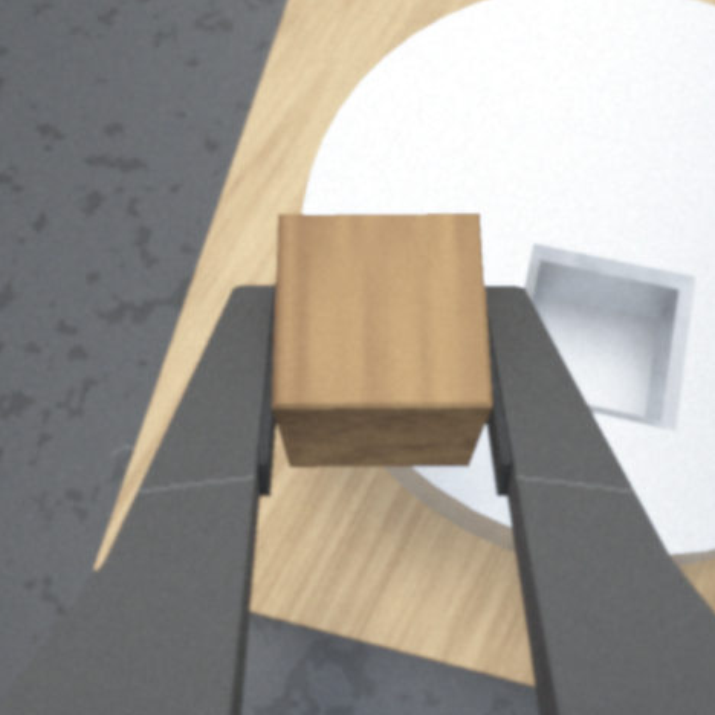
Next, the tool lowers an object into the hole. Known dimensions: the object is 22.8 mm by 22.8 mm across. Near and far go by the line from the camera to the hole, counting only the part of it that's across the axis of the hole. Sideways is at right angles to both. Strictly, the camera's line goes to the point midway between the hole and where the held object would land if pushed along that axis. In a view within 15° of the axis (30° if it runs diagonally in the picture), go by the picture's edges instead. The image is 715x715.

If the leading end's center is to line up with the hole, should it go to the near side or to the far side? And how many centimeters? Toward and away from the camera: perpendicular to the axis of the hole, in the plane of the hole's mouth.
2.98 cm to the far side
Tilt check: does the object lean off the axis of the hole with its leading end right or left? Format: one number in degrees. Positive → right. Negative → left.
0
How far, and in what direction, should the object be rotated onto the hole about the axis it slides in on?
14 degrees clockwise
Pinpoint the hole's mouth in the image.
x=601, y=333
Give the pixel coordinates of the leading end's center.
x=378, y=382
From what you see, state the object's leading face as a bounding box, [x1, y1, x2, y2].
[293, 305, 465, 464]
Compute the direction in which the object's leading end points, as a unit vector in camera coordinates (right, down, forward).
[0.02, 0.39, 0.92]
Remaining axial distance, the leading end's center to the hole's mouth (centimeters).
2.84 cm
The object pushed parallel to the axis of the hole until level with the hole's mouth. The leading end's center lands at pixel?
x=377, y=439
